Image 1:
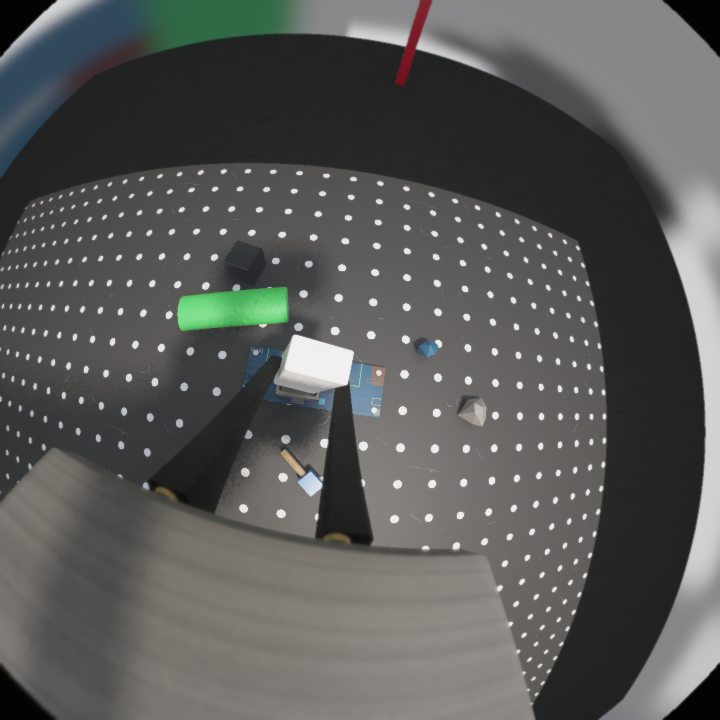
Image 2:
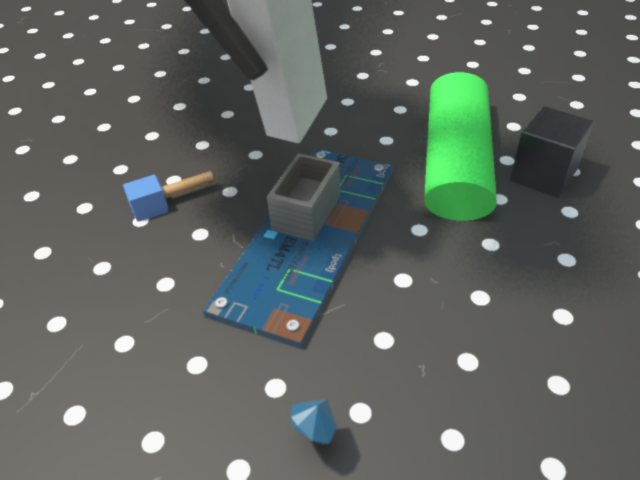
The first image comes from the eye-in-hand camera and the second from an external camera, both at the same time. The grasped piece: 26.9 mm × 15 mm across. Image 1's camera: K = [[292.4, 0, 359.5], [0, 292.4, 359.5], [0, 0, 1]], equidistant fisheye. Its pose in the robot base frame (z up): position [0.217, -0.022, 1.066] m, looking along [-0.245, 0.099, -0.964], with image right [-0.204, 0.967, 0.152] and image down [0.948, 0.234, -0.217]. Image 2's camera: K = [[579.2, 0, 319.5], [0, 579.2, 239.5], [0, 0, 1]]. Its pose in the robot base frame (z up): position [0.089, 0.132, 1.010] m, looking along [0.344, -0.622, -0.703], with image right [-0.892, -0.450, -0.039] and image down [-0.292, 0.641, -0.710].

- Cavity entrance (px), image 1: (299, 382)
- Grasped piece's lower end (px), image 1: (296, 377)
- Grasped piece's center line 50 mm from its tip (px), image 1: (312, 366)
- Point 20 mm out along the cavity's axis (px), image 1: (297, 378)
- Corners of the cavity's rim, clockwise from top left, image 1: (282, 368), (319, 375), (316, 397), (278, 390)
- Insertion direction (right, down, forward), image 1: [-0.15, 0.22, 0.96]
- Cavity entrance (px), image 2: (304, 178)
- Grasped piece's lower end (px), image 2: (297, 115)
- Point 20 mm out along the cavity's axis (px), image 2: (301, 140)
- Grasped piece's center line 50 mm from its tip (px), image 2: (272, 4)
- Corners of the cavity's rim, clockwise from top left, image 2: (300, 156), (333, 163), (308, 202), (273, 193)
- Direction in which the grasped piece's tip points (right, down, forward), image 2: [0.13, 0.56, 0.82]
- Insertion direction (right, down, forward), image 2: [0.04, 0.71, 0.70]
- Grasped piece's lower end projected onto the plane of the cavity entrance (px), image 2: (302, 178)
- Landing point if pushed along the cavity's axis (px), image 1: (299, 384)
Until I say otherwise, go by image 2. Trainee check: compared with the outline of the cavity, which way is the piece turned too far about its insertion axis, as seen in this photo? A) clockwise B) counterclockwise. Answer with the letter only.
A
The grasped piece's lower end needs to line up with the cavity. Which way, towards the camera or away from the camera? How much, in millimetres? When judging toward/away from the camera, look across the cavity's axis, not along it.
Towards, 0.2 mm
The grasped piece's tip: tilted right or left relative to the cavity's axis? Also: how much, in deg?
Right, 6°
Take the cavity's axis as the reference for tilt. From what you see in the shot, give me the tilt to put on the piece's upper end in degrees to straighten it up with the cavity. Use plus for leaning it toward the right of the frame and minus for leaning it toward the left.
6°
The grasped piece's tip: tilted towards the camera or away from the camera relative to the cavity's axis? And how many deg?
Away, 11°
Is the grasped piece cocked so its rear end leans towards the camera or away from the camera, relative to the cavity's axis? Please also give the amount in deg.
Towards, 11°
